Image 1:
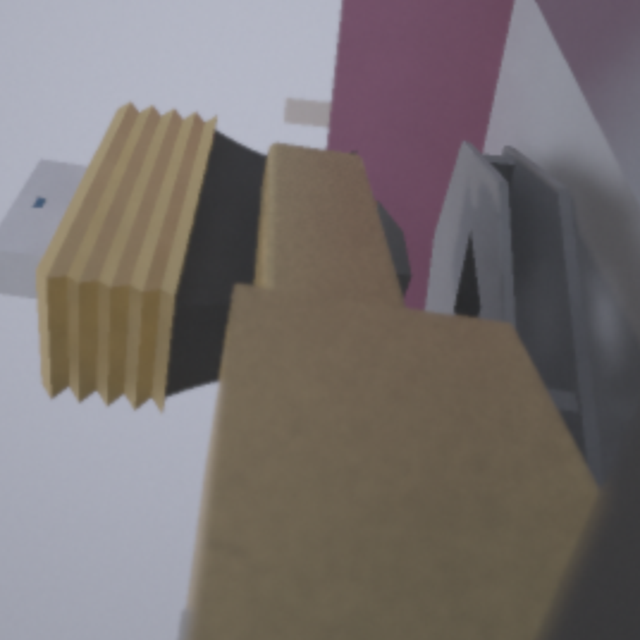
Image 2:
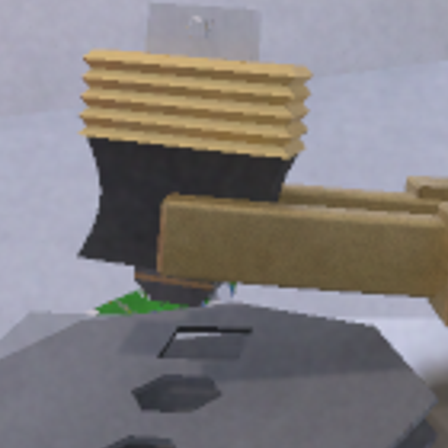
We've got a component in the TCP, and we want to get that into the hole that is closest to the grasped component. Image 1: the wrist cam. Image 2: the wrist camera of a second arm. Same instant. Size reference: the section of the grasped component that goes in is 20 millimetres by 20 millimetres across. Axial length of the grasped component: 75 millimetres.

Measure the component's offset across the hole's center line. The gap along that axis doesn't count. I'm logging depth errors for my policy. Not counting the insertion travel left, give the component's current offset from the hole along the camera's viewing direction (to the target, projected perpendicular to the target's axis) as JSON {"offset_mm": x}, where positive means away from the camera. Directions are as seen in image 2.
{"offset_mm": 1.7}

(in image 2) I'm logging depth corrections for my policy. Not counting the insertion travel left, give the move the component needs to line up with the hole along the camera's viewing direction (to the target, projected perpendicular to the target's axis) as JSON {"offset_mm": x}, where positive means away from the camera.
{"offset_mm": -1.7}

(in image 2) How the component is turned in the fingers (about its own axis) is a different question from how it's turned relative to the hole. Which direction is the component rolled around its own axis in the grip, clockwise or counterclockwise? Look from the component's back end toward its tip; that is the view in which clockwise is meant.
Clockwise

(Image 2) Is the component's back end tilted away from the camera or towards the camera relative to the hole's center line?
Away
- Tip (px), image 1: (399, 276)
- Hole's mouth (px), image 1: (465, 307)
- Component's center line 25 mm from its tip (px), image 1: (273, 258)
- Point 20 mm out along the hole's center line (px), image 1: (358, 292)
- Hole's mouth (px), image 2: (206, 342)
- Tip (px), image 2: (181, 298)
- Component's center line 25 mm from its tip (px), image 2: (189, 203)
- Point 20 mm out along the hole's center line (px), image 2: (200, 270)
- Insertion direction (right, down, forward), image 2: [0.09, 0.99, 0.13]
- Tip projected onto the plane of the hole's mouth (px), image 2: (185, 341)
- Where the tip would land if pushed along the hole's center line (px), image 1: (463, 285)

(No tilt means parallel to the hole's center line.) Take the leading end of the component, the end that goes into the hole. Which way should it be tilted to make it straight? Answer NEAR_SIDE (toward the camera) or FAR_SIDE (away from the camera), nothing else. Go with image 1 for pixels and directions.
NEAR_SIDE

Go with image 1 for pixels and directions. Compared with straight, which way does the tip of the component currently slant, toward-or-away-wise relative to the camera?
Away from the camera
